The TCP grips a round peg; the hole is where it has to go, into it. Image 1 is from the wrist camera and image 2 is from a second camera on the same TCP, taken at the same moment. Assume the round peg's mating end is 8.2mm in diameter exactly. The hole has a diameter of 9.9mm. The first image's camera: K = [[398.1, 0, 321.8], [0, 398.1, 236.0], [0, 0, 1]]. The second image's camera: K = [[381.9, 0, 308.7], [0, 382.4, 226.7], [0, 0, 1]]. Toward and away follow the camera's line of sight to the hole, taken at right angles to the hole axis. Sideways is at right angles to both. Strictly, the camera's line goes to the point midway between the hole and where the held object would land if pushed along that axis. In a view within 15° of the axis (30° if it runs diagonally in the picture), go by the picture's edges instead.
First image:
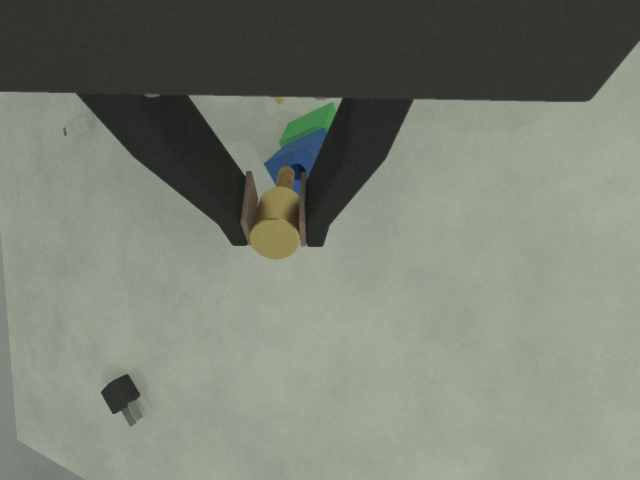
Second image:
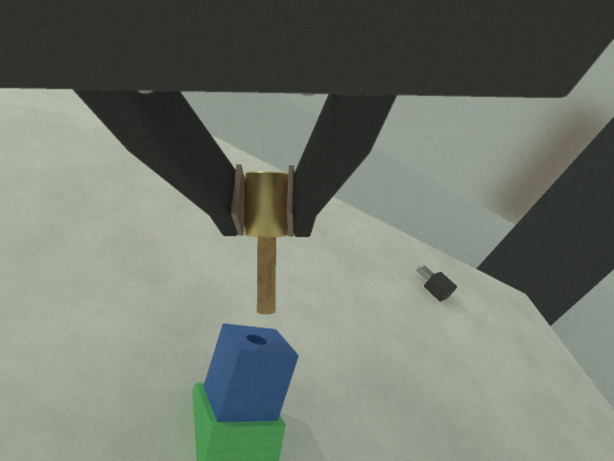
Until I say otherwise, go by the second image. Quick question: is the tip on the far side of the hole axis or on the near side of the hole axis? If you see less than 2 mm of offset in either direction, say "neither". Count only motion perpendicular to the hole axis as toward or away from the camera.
Near side
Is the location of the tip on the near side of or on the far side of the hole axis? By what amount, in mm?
5.2 mm to the near side
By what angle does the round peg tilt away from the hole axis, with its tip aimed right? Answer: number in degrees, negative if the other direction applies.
17
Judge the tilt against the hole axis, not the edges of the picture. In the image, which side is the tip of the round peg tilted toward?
Right
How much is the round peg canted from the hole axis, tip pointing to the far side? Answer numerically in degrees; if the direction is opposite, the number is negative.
-1
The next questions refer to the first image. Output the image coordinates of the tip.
(286, 173)
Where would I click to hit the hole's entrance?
(297, 172)
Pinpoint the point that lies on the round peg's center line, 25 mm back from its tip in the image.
(282, 196)
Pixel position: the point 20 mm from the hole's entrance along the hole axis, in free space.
(284, 186)
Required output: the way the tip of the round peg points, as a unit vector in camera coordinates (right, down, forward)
[0.00, -0.55, 0.84]
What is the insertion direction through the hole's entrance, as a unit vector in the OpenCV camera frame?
[0.29, -0.51, 0.81]
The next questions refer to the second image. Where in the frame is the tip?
(266, 311)
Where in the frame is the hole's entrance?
(256, 339)
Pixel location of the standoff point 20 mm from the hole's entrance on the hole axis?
(269, 298)
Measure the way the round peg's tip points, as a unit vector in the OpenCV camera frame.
[-0.02, 1.00, 0.06]
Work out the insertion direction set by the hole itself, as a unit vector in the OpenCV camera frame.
[-0.30, 0.95, 0.07]
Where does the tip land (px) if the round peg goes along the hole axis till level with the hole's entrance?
(256, 344)
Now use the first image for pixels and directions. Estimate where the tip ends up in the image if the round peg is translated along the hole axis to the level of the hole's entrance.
(296, 163)
